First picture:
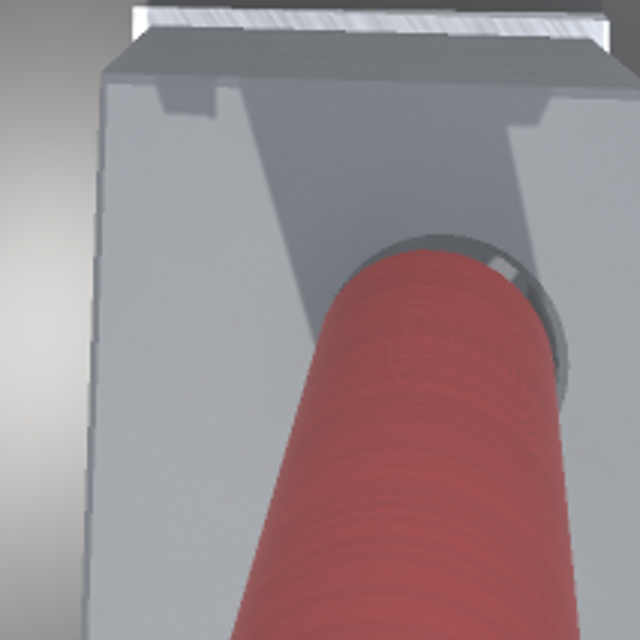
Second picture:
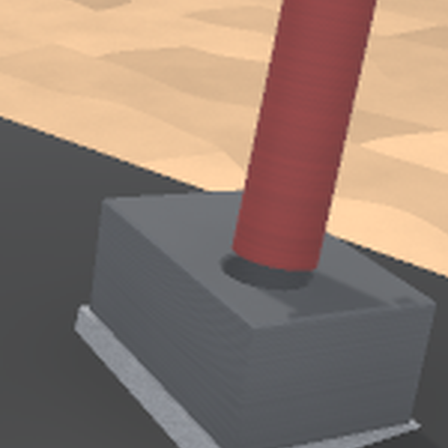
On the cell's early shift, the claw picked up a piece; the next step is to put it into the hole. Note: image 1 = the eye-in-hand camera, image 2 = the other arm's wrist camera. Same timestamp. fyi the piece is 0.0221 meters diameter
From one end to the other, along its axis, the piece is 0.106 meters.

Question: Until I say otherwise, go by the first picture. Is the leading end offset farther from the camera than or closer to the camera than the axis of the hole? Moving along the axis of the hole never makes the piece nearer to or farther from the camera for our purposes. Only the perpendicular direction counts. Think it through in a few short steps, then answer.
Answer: The first picture: leading end at (433, 368), hole at (443, 362)
The second picture: leading end at (274, 256), hole at (266, 269)
Let g be the gap along the axis, d the offset away from the first picture's camera, and s the offset to the right in the first picture
s ≈ -1.0 mm
In the first picture it looks 0.4 mm out along the axis: 0.36 g + 0.93 d + 0.01 s = 0.4
In the second picture it looks 3.8 mm out along the axis: 0.92 g + 0.26 d - 0.29 s = 3.8
Solving: g = 4.1 mm, d = -1.2 mm
Answer: closer
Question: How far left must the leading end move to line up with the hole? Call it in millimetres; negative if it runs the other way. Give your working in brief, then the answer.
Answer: Leading end at (433, 368), hole at (443, 362)
Gap along the axis ≈ 4.1 mm
Pushed straight in, it lands at (431, 351)
Its miss has a component of 10.1 px left
Scale that way ≈ 10.4 px/mm
Offset = 10.1 / 10.4 = 1.0 mm
Answer: -1.0
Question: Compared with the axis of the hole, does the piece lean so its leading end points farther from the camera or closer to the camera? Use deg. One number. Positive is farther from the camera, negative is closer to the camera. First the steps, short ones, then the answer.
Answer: If it were straight, the piece would be seen about 21° from end-on
It's seen about 25° from end-on
Its tail end leans 25 - 21 = 4° farther from the camera, so its leading end points closer to the camera
Answer: -4
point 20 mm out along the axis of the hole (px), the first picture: (461, 458)
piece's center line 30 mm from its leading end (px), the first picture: (415, 567)
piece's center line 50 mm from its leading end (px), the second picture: (316, 60)
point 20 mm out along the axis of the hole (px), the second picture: (278, 196)
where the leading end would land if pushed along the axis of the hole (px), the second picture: (272, 271)
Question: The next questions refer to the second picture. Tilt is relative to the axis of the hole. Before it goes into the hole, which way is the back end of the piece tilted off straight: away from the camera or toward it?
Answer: The back end is tilted 7° away from the camera.
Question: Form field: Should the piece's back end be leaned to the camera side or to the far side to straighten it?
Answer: The back end should be leaned 7° to the camera side.
